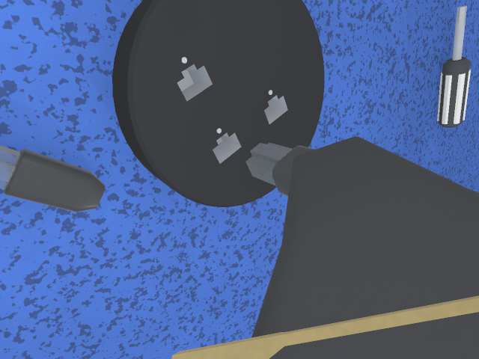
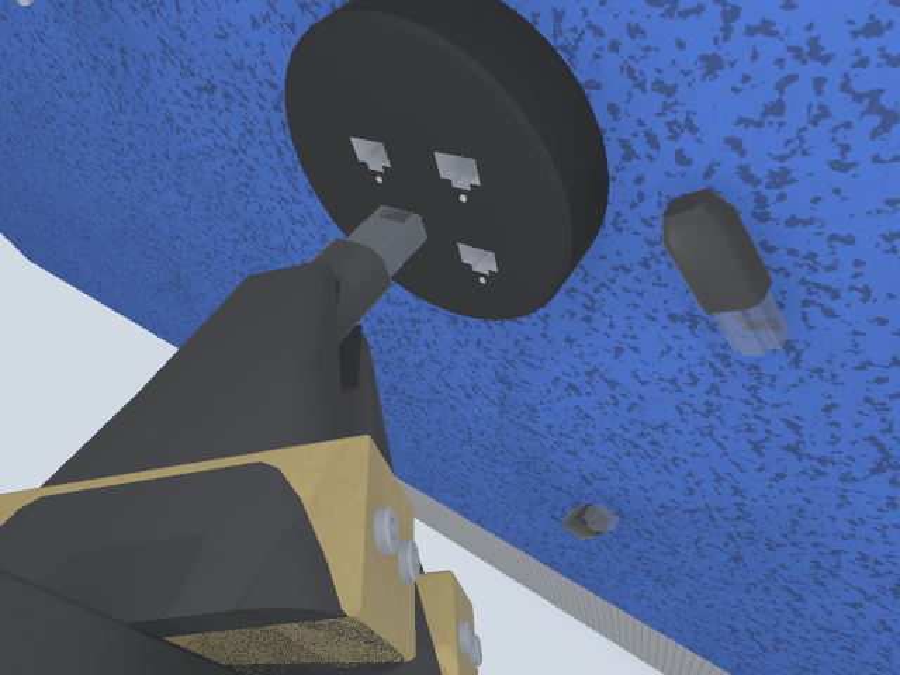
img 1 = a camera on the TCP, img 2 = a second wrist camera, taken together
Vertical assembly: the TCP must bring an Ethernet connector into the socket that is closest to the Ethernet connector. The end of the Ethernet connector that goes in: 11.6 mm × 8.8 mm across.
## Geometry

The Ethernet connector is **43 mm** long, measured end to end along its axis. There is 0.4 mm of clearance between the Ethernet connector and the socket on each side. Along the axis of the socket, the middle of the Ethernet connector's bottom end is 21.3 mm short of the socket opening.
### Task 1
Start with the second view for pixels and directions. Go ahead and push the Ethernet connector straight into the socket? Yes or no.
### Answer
Yes. It's lined up and straight, so slide it straight in.
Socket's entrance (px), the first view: (227, 148)
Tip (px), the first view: (260, 159)
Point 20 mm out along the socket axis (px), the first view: (257, 158)
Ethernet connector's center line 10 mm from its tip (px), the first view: (279, 165)
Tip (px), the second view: (405, 220)
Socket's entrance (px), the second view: (457, 168)
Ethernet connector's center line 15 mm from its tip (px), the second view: (363, 262)
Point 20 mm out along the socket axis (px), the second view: (408, 216)
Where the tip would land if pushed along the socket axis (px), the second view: (456, 169)
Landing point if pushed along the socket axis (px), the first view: (227, 147)
